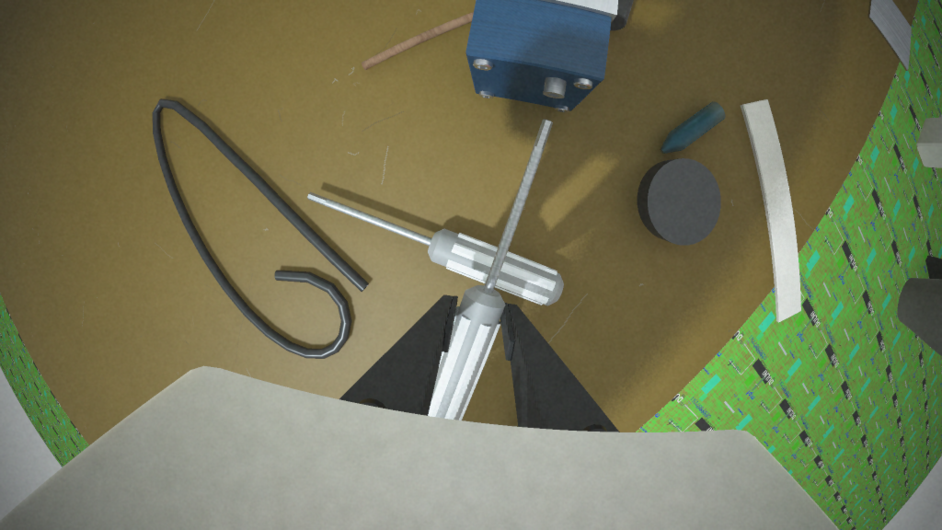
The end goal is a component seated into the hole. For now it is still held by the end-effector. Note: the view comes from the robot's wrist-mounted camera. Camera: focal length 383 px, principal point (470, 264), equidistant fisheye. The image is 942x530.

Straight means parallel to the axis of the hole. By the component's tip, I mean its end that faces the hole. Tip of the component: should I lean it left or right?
Left.

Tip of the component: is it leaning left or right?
Right.
